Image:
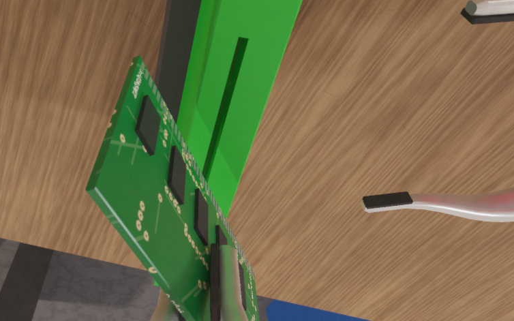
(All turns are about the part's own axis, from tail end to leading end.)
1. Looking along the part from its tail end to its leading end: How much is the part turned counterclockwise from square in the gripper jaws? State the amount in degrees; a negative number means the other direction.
18
